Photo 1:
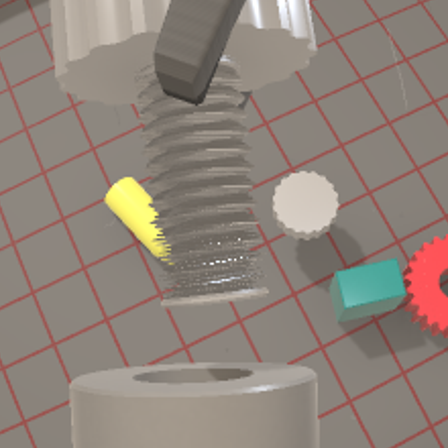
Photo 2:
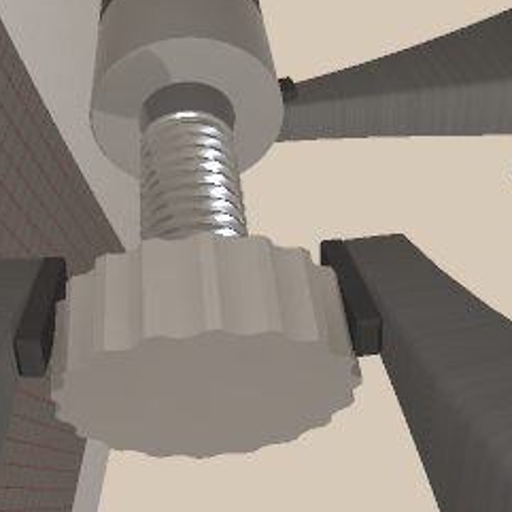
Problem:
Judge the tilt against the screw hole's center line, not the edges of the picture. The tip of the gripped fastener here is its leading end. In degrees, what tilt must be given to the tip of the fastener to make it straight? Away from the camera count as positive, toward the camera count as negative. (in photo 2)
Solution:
+4.6°
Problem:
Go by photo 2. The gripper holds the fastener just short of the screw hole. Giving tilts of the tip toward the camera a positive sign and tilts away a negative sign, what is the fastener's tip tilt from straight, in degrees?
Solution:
+4.6°
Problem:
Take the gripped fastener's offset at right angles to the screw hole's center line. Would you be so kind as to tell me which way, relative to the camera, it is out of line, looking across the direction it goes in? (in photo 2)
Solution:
Toward the camera
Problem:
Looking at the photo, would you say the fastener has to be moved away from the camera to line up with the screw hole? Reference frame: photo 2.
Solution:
Yes
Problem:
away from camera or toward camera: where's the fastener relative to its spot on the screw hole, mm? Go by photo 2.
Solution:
toward camera, 3 mm
